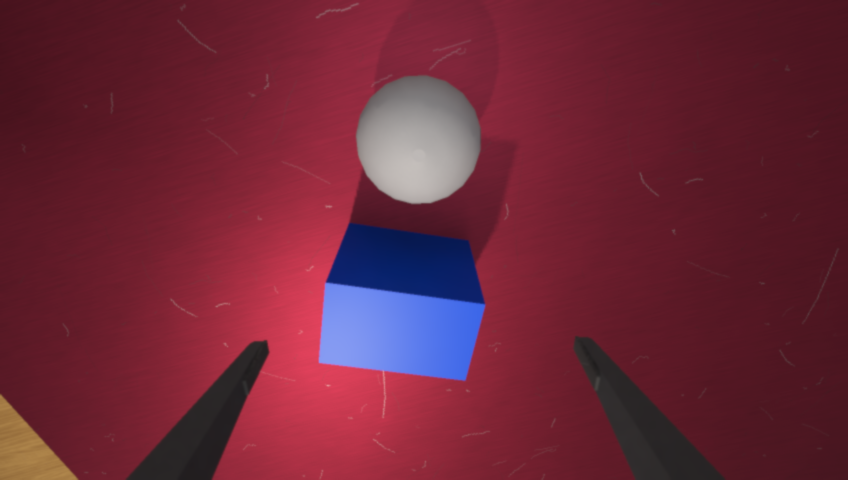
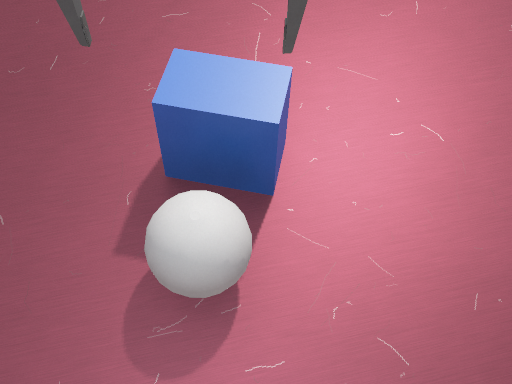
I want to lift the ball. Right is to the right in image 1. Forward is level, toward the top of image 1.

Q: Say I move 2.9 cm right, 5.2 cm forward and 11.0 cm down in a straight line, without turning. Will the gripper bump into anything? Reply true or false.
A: true
